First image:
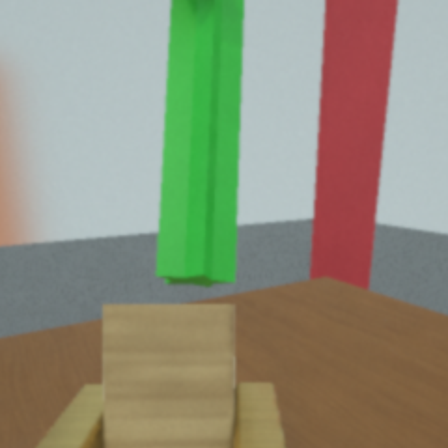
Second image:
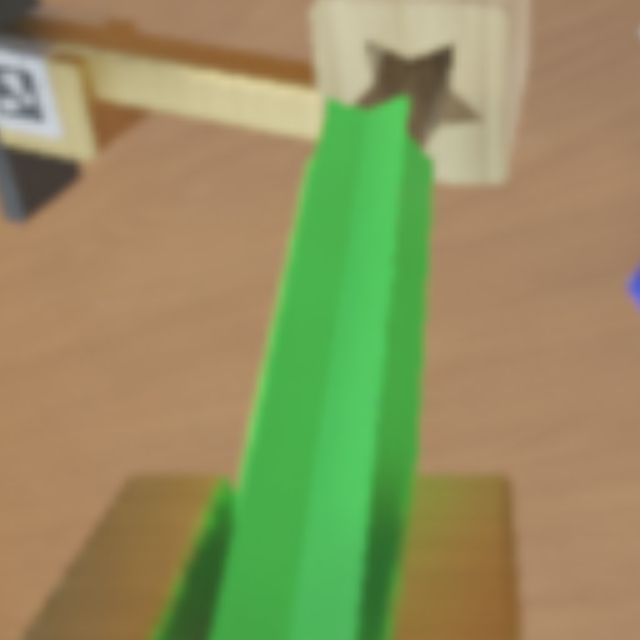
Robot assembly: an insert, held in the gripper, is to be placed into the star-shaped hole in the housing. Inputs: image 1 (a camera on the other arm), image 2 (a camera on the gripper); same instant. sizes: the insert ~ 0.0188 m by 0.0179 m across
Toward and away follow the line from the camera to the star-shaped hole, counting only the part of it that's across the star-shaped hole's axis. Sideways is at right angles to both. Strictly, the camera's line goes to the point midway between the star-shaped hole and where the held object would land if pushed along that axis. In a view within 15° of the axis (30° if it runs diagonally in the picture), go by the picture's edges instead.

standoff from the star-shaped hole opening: 5 mm
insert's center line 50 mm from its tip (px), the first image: [202, 86]
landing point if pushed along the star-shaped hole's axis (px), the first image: [194, 304]
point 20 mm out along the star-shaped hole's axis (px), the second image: [388, 165]
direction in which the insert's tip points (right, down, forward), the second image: [-0.01, -0.61, 0.79]
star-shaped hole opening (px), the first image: [176, 304]
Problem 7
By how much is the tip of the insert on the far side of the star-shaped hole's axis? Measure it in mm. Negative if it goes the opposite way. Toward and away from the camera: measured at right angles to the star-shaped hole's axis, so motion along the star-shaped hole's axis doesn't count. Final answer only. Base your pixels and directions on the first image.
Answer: -6
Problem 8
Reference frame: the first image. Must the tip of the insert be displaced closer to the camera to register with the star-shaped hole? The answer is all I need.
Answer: no
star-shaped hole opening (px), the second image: [412, 96]
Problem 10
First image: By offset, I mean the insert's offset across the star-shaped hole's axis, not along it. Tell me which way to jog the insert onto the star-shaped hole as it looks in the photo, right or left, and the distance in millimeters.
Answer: Left, 4 millimeters
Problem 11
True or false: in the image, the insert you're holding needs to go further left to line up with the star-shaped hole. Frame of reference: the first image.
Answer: True
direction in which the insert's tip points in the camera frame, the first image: [-0.03, 0.99, -0.11]
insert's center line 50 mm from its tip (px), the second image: [337, 376]
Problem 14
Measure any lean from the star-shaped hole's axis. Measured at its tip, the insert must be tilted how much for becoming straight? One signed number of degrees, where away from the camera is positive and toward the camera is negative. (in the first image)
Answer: +6°
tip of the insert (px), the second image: [370, 143]
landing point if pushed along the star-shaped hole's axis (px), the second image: [377, 125]
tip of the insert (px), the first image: [194, 281]
